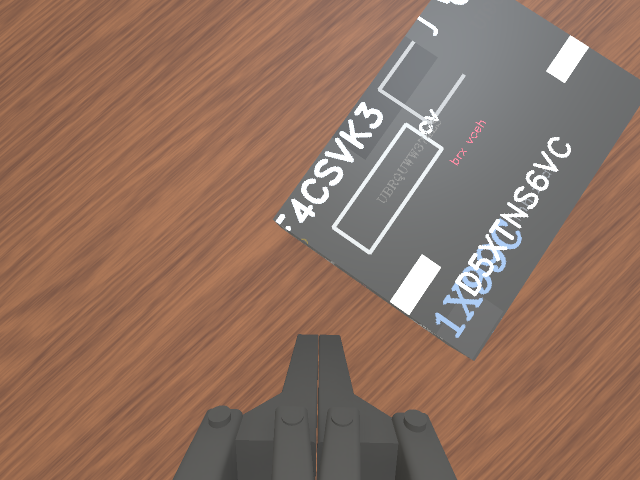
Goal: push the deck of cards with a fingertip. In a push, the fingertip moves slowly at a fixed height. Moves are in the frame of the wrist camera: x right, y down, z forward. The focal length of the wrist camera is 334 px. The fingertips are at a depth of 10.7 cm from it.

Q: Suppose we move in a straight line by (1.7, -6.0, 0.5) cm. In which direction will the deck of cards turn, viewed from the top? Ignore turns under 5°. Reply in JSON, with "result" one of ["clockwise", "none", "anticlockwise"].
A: {"result": "clockwise"}
